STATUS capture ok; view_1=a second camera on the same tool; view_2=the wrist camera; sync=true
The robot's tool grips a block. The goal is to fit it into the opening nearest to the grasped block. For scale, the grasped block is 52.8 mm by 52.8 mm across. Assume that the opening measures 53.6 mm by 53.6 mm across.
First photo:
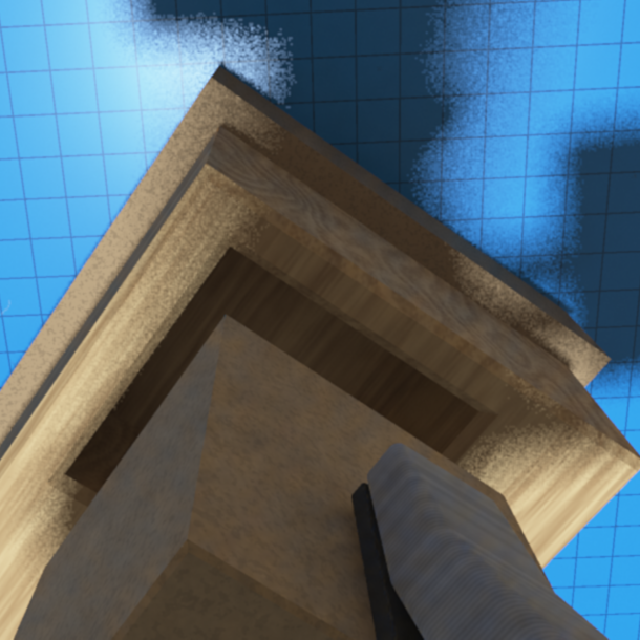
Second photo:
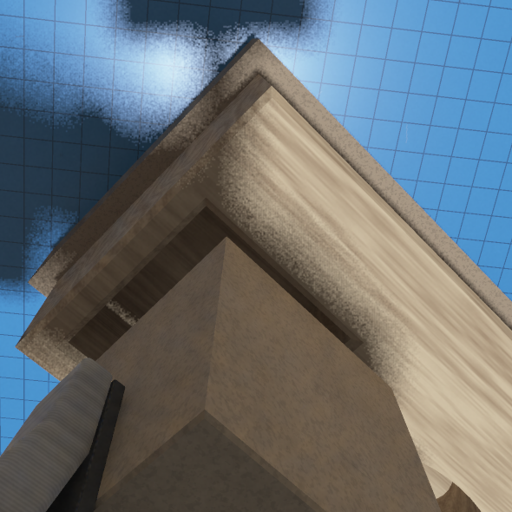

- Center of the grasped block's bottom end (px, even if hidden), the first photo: (270, 530)
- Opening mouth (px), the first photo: (268, 449)
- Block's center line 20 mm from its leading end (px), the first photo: (270, 619)
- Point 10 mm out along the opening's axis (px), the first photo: (269, 483)
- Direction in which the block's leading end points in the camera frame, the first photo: [0.01, -0.23, 0.97]
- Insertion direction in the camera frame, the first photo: [0.00, -0.30, 0.96]
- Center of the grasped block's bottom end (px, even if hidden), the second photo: (229, 383)
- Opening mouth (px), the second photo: (209, 344)
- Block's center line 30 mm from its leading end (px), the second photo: (222, 487)
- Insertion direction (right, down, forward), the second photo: [0.00, -0.30, 0.95]
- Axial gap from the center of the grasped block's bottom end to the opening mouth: 15 mm
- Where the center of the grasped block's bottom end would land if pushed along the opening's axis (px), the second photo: (228, 346)
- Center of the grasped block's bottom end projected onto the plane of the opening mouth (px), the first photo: (270, 474)
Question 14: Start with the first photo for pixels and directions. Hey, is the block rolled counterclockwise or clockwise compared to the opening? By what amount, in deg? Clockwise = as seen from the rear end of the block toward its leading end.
Counterclockwise, 1°
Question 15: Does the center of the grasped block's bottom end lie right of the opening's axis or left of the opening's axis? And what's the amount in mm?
0 mm
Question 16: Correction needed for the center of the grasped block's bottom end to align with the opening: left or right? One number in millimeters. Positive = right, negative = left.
0
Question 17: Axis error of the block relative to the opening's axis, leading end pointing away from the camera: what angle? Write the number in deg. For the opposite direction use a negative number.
4
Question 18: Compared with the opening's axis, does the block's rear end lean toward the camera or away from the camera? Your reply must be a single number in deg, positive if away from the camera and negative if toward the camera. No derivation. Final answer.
-4
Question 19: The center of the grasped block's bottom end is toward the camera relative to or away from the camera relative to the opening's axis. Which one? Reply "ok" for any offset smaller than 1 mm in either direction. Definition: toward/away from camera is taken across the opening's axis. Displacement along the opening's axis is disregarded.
Away
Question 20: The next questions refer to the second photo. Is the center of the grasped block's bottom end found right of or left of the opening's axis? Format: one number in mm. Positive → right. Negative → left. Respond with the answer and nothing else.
5
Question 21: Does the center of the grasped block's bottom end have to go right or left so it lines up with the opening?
Left
